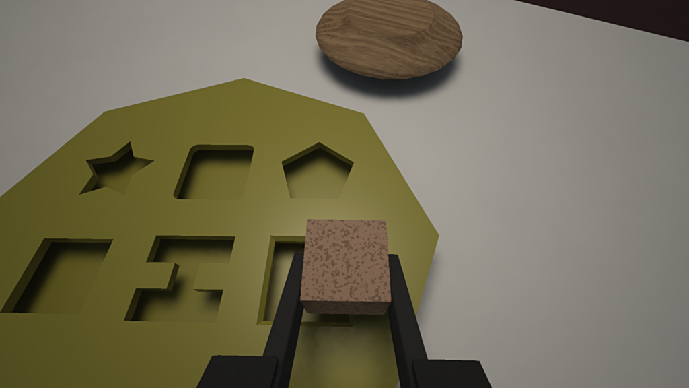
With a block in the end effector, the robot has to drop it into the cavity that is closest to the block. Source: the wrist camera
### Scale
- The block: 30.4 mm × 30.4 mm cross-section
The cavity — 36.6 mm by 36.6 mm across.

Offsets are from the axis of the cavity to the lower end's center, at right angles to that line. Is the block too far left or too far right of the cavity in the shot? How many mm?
Right, 16.1 mm
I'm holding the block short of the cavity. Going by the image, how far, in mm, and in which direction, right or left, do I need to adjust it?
16.1 mm, left
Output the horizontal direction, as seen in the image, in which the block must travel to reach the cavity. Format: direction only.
left
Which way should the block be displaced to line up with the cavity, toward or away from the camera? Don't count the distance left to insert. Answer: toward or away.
away
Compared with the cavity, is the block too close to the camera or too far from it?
Too close
